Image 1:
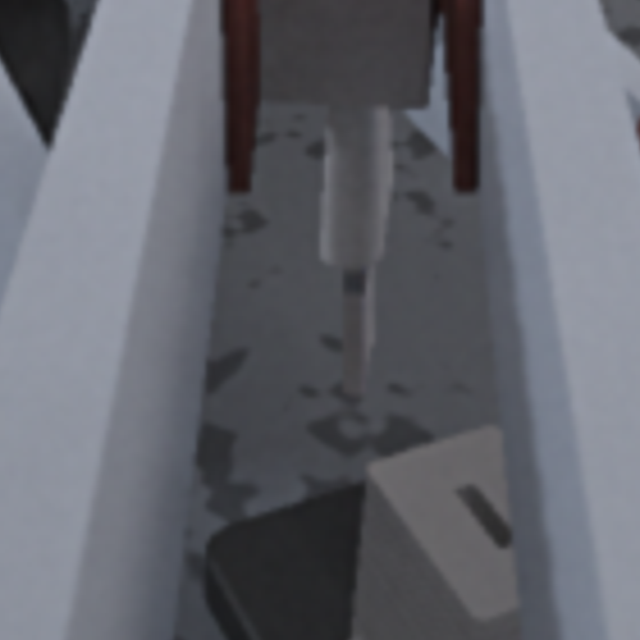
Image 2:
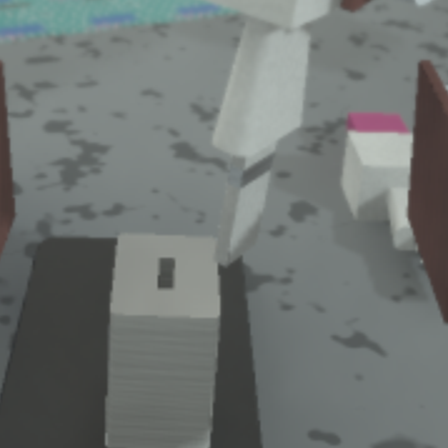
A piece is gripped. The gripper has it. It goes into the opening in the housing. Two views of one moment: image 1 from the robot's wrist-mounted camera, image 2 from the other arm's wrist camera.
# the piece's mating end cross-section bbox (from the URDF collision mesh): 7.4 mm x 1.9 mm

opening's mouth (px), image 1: (486, 515)
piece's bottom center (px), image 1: (358, 366)
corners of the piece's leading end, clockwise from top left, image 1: (352, 338), (372, 339), (364, 396), (343, 395)
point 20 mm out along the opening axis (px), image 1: (511, 323)
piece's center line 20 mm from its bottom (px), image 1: (357, 175)
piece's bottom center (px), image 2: (234, 252)
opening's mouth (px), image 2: (166, 273)
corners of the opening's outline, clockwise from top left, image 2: (158, 257), (174, 257), (174, 289), (157, 289)
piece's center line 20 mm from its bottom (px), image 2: (263, 103)
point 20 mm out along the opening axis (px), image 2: (174, 139)
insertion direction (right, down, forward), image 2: [-0.07, 0.92, 0.38]
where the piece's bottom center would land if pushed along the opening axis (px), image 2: (228, 322)
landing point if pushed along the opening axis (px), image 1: (349, 461)
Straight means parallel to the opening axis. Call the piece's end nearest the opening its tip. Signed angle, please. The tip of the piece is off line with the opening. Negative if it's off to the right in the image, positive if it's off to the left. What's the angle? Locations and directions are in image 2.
5°
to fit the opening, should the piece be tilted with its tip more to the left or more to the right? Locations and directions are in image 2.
right
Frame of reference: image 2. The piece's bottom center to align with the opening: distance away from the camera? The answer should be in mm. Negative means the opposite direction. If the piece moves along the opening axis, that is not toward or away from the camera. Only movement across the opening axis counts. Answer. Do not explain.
10.2
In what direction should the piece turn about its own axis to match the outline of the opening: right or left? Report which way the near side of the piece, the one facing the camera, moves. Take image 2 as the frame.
right
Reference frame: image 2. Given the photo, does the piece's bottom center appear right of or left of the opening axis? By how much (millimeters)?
8.6 mm right
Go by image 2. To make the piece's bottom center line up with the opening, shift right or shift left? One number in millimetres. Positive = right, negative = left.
-8.6
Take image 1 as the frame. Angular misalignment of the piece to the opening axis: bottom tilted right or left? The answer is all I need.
right
